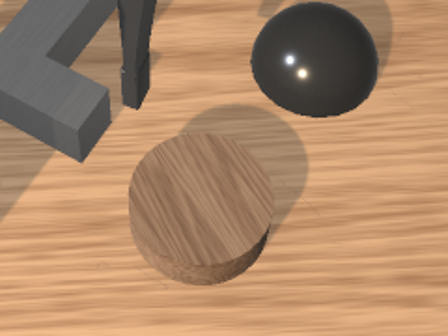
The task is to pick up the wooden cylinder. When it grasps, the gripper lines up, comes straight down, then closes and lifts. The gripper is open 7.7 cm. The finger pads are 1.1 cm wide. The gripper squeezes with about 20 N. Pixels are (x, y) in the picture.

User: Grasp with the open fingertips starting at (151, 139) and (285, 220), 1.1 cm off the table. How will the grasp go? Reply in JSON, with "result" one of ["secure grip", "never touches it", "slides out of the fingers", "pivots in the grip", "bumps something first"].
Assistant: {"result": "secure grip"}
